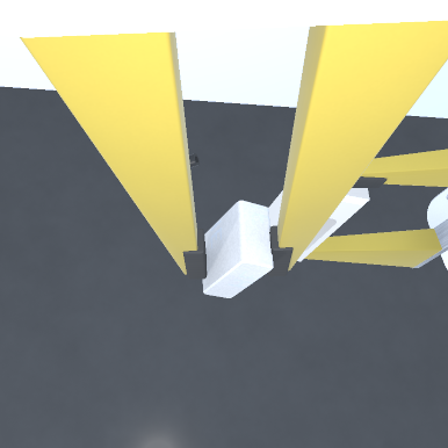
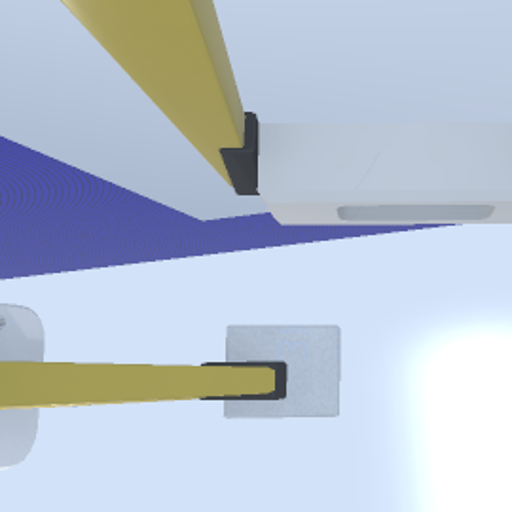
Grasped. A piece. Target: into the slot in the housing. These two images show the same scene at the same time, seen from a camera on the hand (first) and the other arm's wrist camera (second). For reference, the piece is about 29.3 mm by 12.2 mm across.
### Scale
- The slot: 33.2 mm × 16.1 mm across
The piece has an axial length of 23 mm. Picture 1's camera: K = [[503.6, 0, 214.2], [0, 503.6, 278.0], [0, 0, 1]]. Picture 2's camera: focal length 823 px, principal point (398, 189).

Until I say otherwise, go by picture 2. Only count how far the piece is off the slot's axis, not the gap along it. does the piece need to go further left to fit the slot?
no
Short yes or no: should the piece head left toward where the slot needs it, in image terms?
No
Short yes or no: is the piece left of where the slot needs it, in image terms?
Yes
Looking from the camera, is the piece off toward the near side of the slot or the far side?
Far side
